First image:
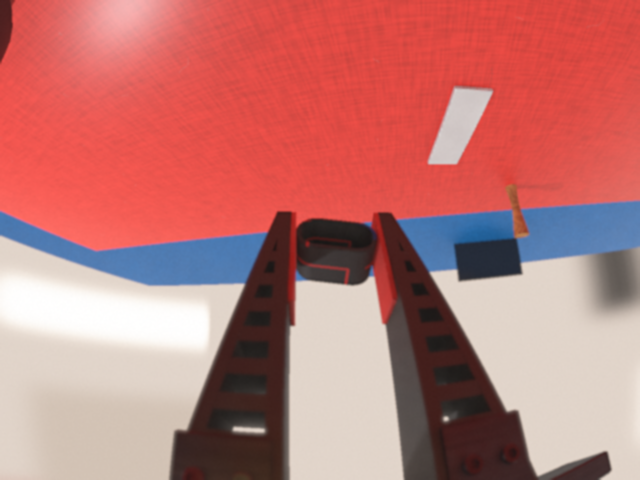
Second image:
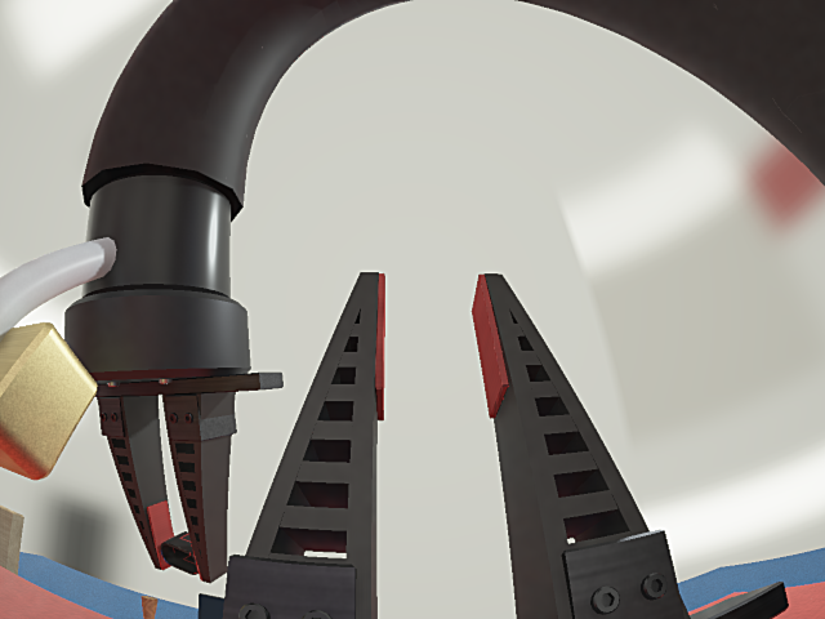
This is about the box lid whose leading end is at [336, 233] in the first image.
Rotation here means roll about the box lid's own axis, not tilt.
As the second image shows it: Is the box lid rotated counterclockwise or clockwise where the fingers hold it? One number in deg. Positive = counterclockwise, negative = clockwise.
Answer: -9

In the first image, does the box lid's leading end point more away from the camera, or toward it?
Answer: Toward

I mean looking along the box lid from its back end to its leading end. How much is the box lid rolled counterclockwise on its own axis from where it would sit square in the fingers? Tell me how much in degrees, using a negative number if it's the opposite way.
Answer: 9

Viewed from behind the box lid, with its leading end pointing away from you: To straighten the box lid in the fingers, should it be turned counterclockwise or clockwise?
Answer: Clockwise
